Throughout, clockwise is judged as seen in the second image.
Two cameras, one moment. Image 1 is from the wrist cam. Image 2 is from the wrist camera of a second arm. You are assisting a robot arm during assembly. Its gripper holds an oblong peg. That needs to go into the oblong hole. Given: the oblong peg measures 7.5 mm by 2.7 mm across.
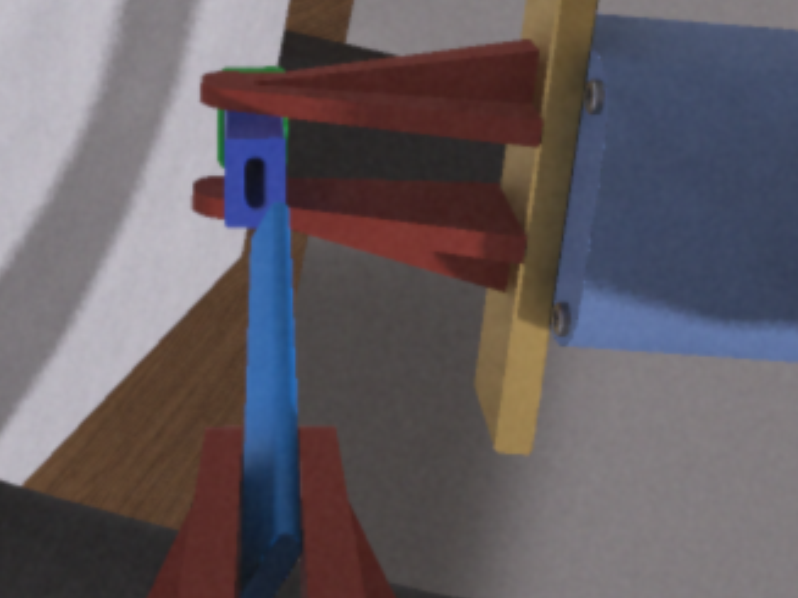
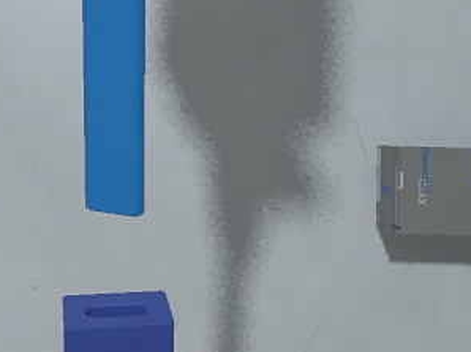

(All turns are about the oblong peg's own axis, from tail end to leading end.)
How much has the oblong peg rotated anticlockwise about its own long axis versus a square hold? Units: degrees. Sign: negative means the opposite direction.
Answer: -29
